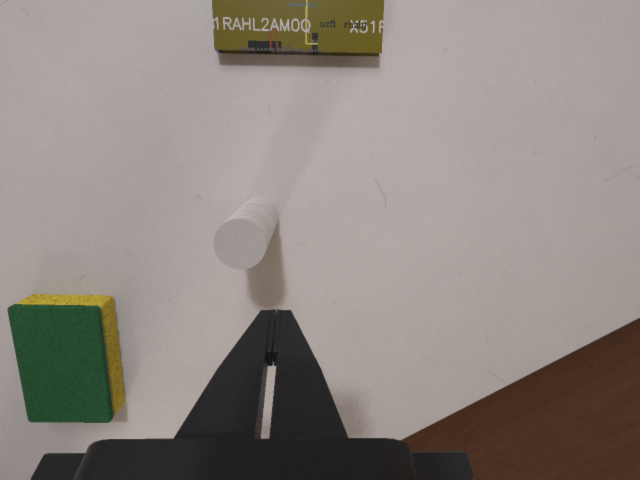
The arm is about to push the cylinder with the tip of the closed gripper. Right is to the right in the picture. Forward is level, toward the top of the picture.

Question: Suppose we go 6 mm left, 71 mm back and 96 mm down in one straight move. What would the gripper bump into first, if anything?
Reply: Nothing
